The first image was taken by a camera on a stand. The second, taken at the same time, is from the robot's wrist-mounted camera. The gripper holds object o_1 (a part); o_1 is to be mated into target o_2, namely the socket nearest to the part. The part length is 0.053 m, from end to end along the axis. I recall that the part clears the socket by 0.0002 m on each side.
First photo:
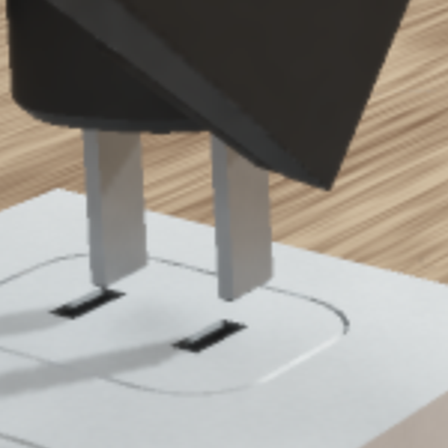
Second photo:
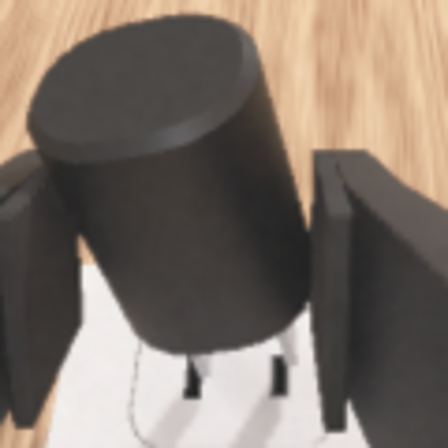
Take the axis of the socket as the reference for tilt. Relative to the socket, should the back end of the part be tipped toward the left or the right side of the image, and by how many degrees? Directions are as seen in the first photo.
Toward the right side, 5 degrees
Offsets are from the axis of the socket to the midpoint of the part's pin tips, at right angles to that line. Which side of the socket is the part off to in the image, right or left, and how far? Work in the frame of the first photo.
Right, 2.8 mm
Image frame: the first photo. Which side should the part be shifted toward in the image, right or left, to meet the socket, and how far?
Left, 2.8 mm
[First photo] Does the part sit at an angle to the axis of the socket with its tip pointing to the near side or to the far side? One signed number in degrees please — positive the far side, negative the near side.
-4
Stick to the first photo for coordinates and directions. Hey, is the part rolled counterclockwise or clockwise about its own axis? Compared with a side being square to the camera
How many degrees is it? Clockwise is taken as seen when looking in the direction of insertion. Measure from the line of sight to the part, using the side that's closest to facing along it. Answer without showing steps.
Clockwise, 34°
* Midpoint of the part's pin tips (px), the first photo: (182,284)
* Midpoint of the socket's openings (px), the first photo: (148,319)
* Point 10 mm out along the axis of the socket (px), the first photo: (152,207)
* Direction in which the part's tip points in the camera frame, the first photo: [0.03, 0.99, 0.12]
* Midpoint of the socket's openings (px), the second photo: (236,377)
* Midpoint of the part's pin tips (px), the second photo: (249,355)
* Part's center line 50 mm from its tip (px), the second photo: (143,91)
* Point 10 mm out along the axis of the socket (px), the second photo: (227,337)
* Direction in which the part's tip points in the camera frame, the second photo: [0.22, 0.67, 0.71]
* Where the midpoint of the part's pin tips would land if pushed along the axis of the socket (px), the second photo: (252,367)
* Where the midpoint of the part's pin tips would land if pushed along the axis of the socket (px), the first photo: (181,319)
